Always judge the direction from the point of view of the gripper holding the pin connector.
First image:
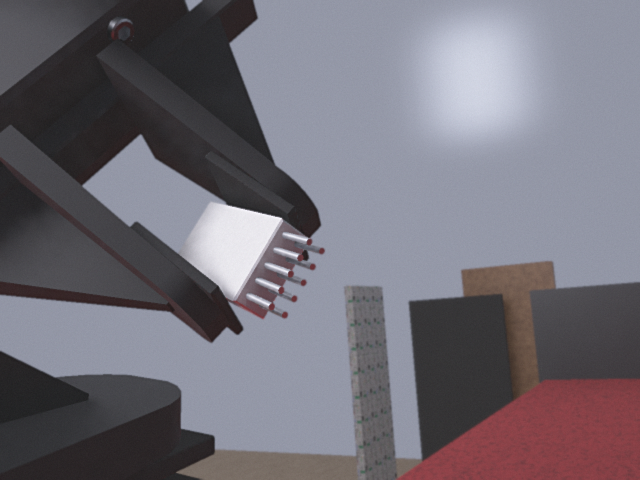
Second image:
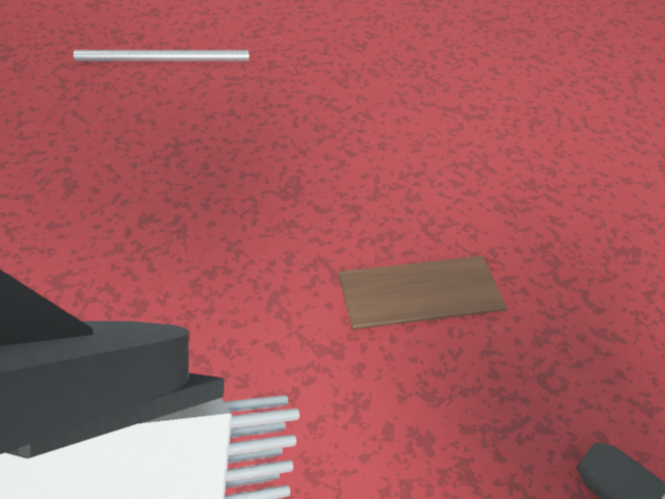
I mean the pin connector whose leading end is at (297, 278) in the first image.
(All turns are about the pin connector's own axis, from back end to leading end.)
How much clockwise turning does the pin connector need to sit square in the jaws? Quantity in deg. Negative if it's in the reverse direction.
-14

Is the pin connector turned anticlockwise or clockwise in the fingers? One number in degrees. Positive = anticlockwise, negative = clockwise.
-14
